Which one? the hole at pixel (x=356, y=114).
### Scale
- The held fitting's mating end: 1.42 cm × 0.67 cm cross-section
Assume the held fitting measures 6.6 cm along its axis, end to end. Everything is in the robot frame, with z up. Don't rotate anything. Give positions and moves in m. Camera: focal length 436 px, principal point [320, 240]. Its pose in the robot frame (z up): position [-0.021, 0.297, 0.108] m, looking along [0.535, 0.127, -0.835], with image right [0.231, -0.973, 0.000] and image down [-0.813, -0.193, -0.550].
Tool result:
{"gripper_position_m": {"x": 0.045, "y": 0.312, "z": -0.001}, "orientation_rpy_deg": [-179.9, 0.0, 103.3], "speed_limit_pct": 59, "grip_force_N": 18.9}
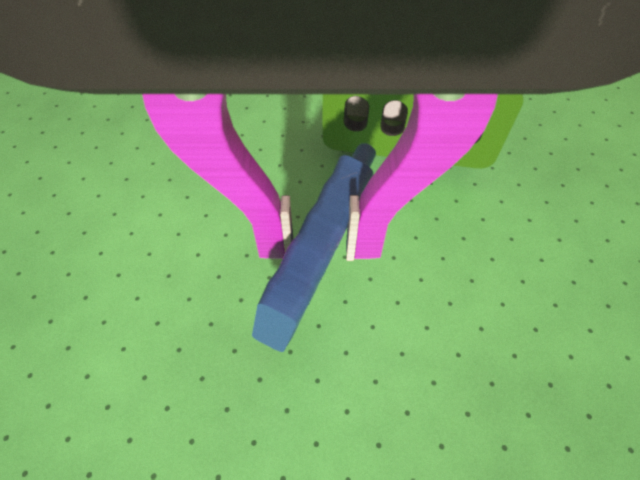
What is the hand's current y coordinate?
0.312 m

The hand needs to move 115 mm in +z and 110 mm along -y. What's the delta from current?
{"x": 0.000, "y": -0.110, "z": 0.115}

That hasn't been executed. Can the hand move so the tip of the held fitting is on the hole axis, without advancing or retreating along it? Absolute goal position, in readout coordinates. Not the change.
{"x": 0.045, "y": 0.318, "z": -0.007}
